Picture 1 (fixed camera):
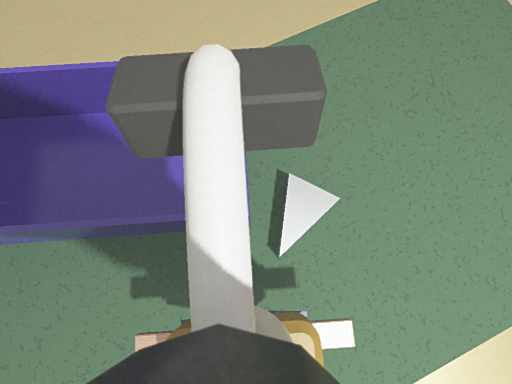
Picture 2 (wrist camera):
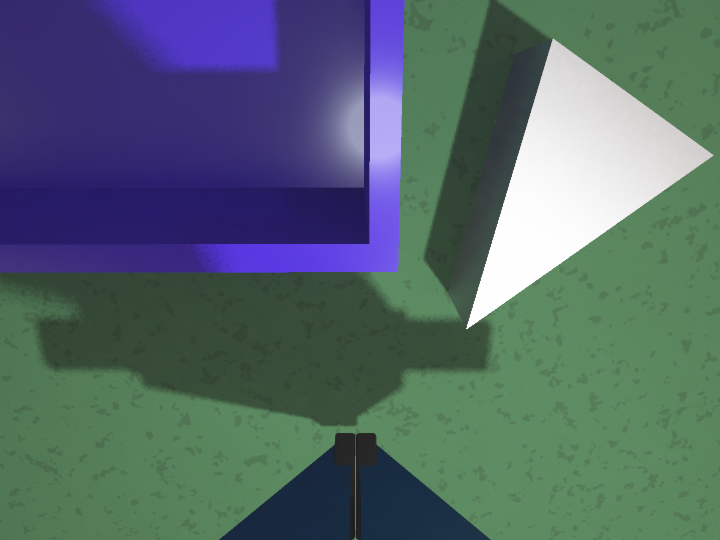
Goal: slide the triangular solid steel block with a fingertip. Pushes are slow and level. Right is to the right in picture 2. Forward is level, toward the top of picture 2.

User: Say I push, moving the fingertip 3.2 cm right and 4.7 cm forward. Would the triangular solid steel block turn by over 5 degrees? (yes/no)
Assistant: no

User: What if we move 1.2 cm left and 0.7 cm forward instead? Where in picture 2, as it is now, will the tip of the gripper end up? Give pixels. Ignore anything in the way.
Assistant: (309, 429)

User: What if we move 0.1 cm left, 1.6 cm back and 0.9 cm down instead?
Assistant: (353, 479)
